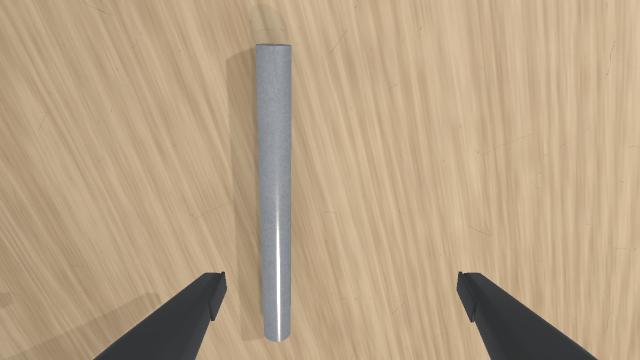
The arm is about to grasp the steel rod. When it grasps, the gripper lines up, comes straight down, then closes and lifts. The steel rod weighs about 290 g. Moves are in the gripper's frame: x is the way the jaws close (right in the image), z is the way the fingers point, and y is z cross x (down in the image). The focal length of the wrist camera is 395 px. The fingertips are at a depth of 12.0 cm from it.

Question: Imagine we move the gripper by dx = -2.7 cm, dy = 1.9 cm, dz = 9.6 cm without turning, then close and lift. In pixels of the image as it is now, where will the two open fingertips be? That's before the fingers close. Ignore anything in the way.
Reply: (226, 203) and (353, 202)

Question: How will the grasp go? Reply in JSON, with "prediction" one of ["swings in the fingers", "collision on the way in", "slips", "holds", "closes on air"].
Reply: {"prediction": "holds"}
